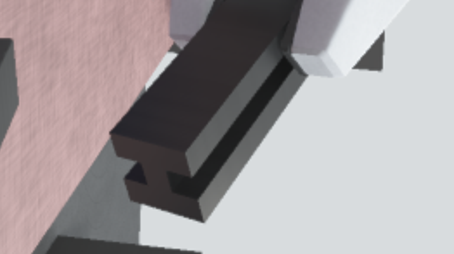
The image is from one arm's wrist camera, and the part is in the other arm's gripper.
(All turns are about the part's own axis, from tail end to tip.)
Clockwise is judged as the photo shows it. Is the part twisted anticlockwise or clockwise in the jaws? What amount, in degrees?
5 degrees clockwise

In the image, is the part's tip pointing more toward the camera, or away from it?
toward

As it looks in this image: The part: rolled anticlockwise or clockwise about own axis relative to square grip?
clockwise

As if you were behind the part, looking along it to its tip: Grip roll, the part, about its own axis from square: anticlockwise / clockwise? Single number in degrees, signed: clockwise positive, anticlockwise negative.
-5
